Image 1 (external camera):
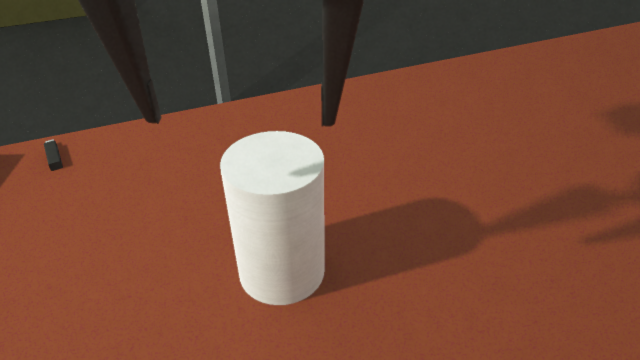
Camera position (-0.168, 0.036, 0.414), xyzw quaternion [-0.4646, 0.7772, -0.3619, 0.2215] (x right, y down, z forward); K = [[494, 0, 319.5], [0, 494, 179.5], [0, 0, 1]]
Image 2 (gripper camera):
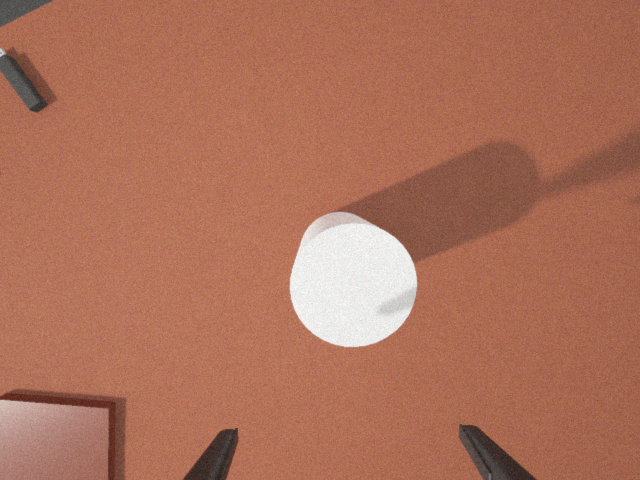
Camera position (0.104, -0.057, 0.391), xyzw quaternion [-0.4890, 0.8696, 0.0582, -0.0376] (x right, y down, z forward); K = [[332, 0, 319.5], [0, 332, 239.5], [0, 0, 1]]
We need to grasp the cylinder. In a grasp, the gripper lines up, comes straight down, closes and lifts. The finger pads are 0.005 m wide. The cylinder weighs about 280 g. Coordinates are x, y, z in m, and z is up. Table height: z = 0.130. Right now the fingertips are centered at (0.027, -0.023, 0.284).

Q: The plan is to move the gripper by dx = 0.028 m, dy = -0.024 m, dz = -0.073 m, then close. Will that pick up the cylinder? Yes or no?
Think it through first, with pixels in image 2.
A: Open fingertips: (277, 281) and (417, 278)
Their height above the table: 0.081 m
Way in: clear.
The fingers overlap it by 0.021 m from their tips.
Width at the pads: 0.062 m
Once gripped, the pads press on it head-on.
Weight: about 280 g
Center of mass: (344, 264), 0.002 m horizontally from the middle of where it's gripped
The pads can hold that.
Answer: Yes
